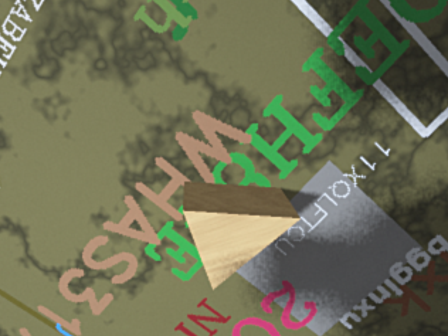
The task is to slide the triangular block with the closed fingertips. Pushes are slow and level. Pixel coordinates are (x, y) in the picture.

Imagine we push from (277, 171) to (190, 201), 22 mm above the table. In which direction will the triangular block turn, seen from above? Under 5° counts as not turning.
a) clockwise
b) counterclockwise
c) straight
b
